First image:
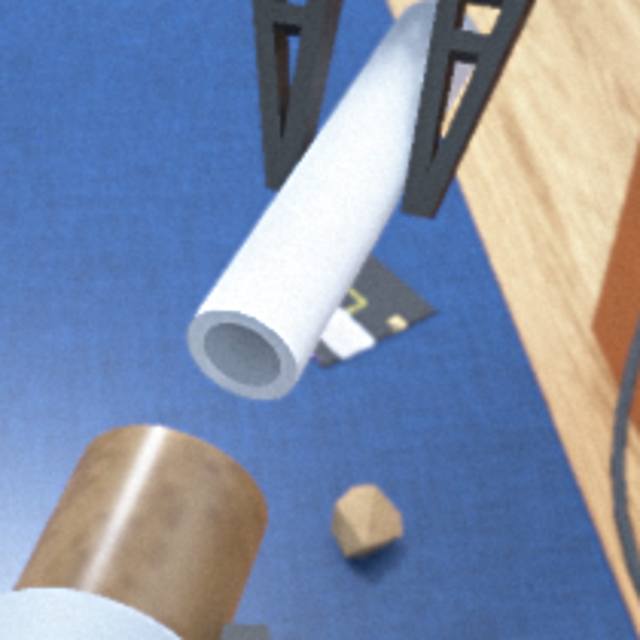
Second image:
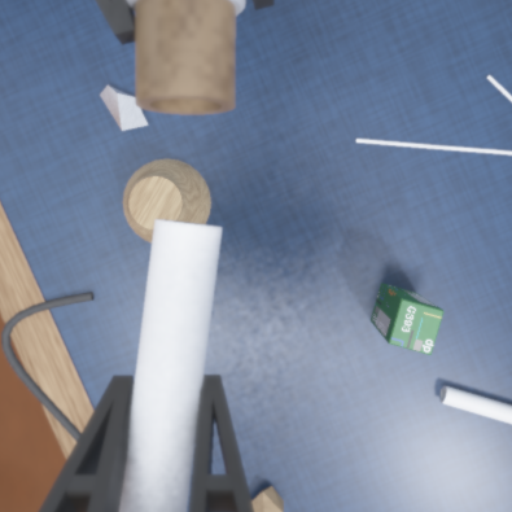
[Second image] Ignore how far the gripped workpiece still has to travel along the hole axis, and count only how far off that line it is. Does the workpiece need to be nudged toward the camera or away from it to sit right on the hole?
Toward it
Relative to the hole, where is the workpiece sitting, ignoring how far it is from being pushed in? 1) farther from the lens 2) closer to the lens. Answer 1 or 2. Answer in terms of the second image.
1
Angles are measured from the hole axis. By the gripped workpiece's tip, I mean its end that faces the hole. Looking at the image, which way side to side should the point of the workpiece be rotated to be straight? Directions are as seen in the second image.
Left
